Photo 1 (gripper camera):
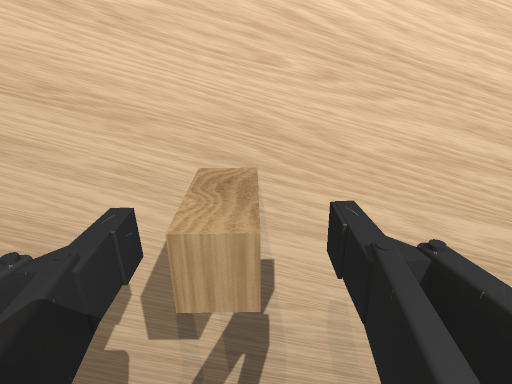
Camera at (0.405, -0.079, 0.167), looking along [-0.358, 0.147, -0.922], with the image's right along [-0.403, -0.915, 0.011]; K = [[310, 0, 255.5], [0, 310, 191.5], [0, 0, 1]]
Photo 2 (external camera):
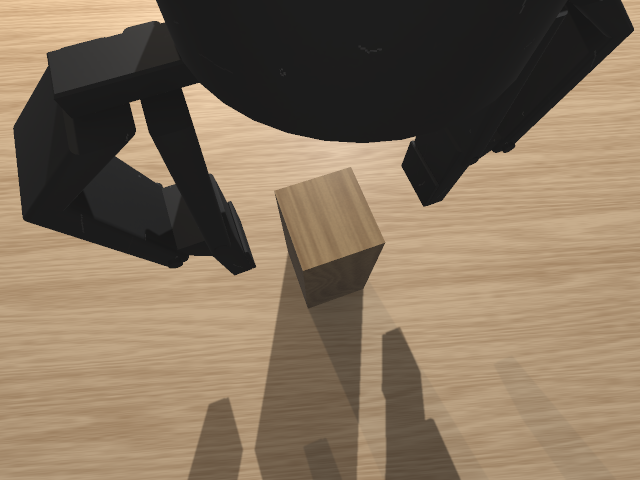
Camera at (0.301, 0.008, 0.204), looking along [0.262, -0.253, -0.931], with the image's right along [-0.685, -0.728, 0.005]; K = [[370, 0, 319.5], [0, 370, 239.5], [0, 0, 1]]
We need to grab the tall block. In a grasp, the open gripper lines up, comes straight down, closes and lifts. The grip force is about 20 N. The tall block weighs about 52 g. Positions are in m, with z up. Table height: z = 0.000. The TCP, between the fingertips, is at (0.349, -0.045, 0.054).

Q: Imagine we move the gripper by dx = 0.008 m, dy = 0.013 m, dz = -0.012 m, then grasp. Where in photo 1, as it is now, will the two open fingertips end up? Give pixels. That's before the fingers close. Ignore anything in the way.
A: (114, 213) and (289, 208)

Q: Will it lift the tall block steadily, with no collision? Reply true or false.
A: true
